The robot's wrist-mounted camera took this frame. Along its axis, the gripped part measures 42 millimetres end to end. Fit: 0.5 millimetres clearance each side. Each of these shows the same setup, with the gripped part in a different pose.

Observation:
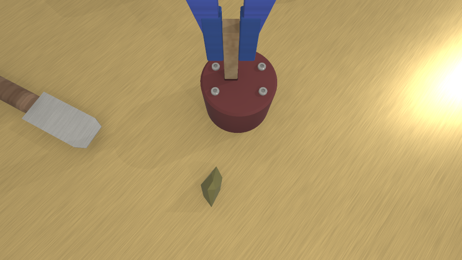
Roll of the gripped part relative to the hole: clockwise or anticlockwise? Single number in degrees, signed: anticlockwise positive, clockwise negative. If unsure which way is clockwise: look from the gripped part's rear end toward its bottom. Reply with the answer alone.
0
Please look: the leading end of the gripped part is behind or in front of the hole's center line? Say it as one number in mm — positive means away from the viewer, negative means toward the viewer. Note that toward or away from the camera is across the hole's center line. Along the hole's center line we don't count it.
0
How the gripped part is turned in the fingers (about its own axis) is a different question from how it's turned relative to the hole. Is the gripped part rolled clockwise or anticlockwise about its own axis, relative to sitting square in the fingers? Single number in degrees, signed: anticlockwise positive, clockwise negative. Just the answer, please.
0
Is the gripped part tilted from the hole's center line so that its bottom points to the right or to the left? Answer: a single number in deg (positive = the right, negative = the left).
0
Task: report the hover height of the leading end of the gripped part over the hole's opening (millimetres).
1

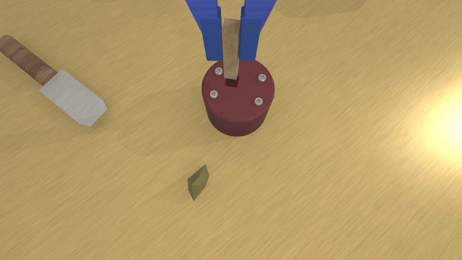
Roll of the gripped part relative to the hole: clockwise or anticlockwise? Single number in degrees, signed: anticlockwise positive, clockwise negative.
0
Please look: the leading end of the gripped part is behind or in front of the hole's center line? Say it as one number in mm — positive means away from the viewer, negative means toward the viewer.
0
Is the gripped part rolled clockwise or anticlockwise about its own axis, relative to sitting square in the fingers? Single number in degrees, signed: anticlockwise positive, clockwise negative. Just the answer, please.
-10
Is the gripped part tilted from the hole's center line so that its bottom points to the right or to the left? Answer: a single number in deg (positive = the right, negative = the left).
0
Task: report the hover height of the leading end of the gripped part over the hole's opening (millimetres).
10

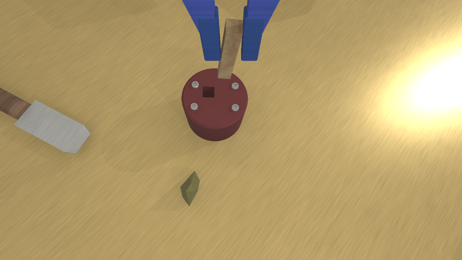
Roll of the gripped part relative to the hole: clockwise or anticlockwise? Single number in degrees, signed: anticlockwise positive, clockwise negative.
0
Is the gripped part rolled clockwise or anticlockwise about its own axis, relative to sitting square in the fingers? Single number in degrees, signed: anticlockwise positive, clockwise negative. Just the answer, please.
0
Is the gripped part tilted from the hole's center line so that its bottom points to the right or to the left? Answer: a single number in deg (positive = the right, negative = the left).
-4
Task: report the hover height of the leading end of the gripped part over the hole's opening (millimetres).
27

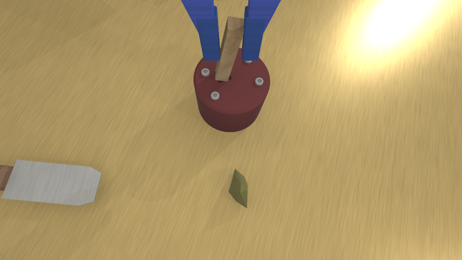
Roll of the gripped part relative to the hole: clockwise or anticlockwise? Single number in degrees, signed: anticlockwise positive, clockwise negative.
-21
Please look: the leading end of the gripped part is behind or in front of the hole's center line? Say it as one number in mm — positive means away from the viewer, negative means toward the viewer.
-1
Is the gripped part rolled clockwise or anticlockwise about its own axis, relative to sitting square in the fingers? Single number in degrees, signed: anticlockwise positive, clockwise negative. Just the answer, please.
+1
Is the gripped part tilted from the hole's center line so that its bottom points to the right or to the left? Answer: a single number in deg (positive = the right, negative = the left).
-8
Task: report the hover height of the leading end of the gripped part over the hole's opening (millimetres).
1
